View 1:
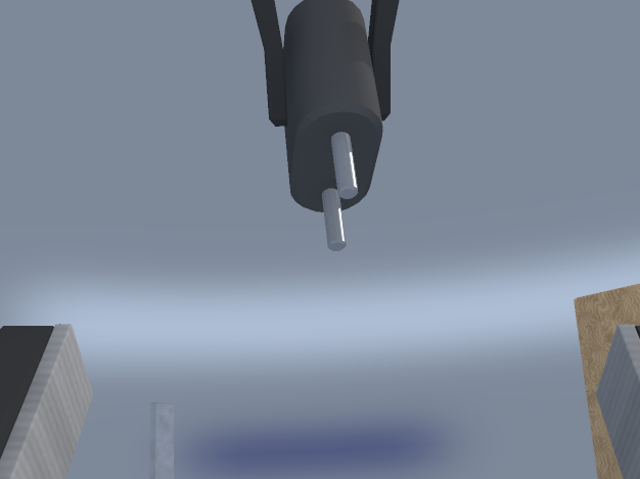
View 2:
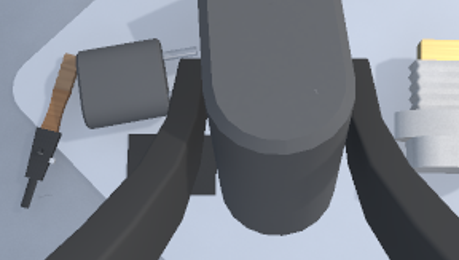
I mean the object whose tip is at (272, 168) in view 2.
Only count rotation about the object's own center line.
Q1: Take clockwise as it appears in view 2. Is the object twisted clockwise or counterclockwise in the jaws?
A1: counterclockwise
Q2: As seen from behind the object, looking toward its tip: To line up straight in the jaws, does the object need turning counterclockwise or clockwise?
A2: clockwise
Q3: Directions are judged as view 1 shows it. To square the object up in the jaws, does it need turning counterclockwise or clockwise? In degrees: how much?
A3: counterclockwise, 6 degrees
